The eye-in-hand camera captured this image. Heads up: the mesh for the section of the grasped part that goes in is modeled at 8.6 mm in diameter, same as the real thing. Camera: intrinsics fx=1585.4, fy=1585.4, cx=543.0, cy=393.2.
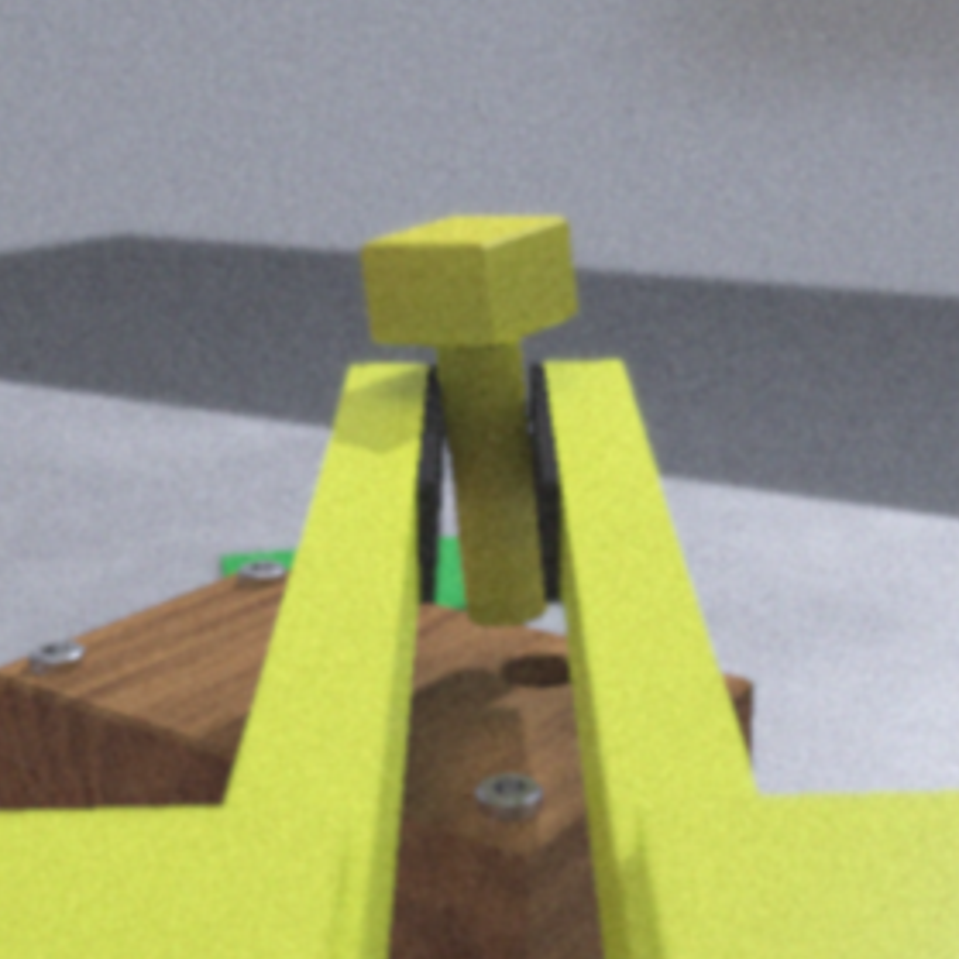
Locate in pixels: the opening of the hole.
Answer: [541, 669]
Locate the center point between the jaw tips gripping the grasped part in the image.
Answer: [487, 413]
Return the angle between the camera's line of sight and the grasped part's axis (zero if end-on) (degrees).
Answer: 68 degrees
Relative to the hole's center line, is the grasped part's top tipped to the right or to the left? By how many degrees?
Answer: Left, 5 degrees
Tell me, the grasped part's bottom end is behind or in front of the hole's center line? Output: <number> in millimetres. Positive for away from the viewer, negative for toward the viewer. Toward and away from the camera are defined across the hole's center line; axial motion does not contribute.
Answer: 0.9
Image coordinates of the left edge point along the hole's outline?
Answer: [497, 670]
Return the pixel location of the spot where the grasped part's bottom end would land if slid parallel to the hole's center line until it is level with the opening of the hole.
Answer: [508, 666]
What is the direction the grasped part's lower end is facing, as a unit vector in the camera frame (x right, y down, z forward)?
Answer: [0.10, 0.96, 0.25]
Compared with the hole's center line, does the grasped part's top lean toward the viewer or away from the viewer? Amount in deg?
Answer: Toward, 2 degrees
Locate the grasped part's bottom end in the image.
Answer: [507, 611]
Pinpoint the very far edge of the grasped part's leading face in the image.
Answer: [507, 596]
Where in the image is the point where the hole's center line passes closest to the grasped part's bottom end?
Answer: [540, 614]
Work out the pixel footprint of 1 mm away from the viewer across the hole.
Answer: 3.7
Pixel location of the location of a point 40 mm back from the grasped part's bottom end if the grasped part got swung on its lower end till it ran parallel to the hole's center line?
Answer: [503, 232]
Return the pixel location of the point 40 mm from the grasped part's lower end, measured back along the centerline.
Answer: [465, 236]
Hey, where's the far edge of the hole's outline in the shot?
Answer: [540, 653]
